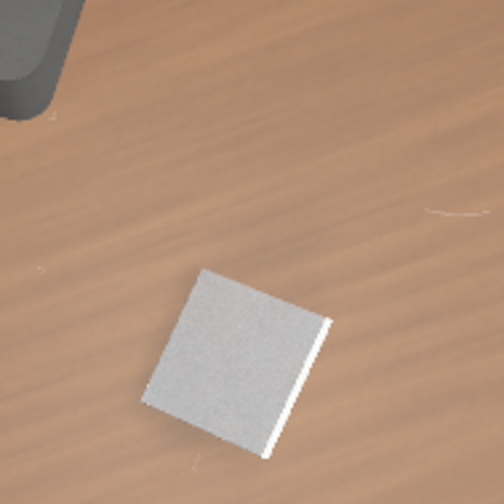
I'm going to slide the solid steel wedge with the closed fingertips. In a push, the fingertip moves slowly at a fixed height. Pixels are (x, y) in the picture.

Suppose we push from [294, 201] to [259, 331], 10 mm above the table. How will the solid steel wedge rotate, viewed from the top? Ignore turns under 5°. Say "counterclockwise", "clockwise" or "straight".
straight
